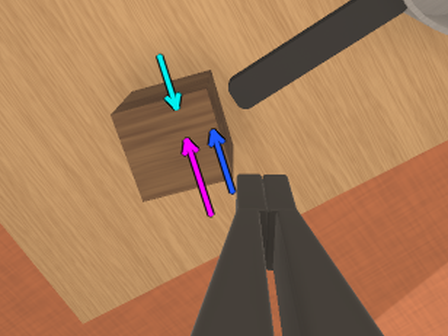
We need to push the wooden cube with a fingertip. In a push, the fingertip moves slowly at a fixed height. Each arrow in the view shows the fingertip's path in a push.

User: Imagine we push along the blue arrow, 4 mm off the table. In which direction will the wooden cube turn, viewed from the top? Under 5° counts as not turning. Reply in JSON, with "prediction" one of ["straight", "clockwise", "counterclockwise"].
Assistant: {"prediction": "counterclockwise"}
